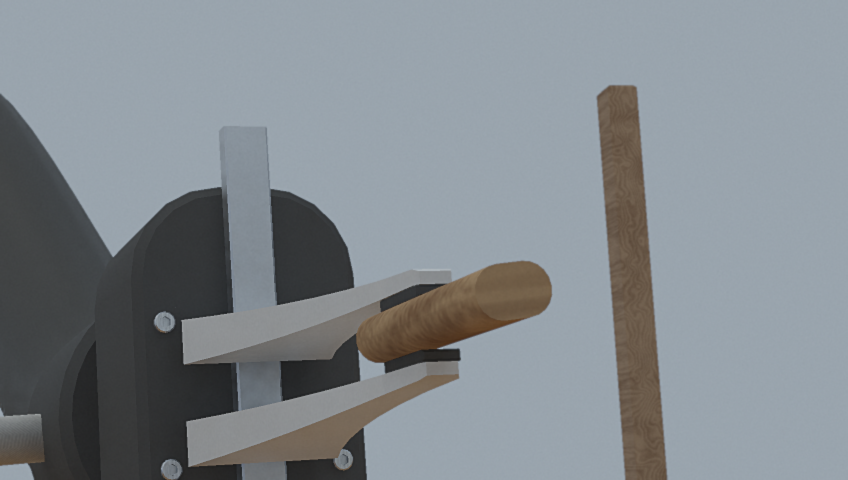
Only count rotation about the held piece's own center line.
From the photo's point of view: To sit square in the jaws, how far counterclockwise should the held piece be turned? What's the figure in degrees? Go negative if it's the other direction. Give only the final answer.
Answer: -5
